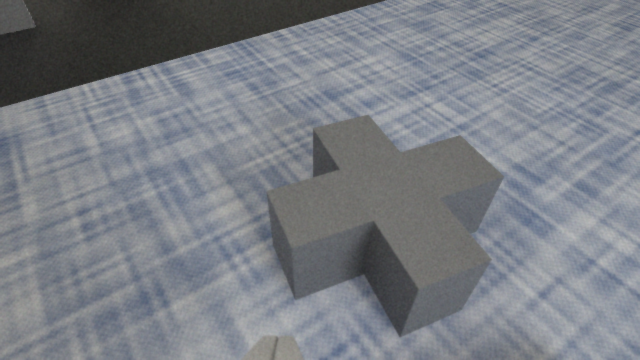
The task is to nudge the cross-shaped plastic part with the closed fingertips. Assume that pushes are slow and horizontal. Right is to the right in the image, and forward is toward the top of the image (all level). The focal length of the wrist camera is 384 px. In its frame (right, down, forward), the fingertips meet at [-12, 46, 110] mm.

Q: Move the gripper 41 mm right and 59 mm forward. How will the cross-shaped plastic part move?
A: It slides along with almost no turn.

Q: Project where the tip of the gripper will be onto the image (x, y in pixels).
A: [393, 191]

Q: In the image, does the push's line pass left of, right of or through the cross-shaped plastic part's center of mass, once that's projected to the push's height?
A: Through it
